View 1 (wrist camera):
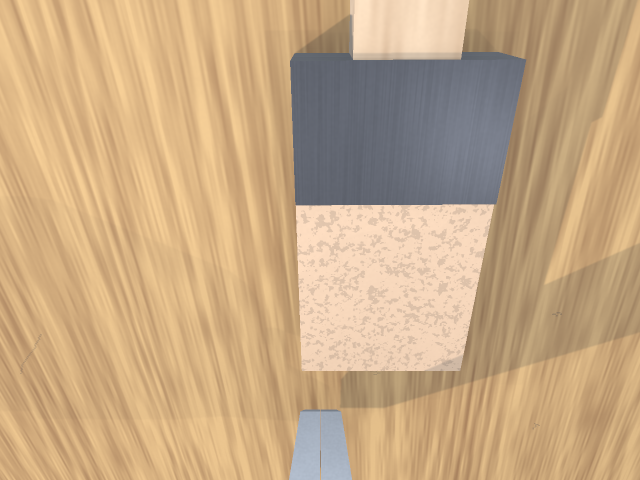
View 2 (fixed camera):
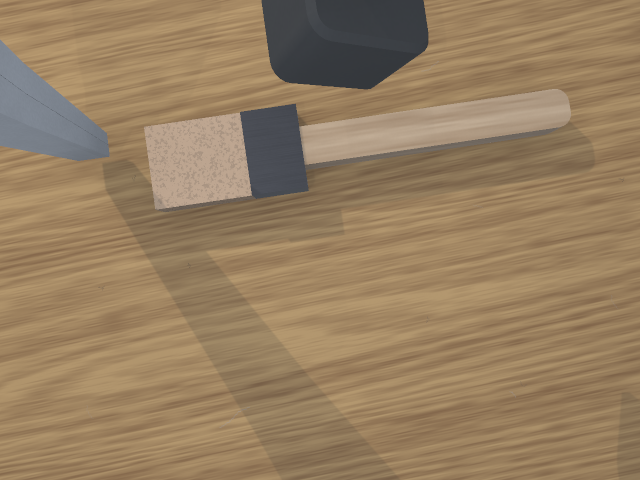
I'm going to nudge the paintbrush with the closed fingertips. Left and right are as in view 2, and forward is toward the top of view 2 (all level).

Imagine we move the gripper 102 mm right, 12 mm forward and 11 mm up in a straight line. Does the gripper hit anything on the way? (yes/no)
yes
